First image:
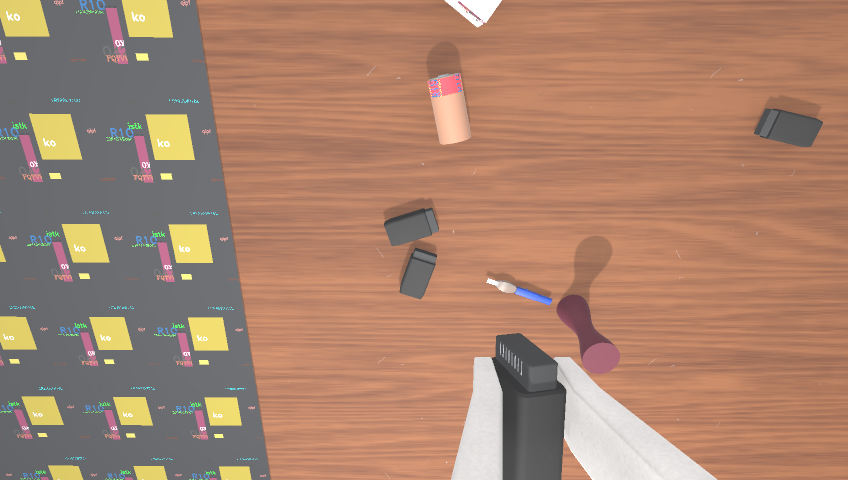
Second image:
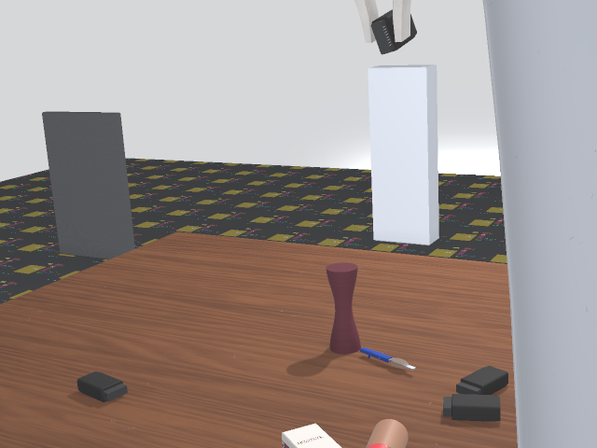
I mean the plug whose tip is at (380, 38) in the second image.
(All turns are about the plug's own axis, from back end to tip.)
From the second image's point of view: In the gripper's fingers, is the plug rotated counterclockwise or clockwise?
counterclockwise
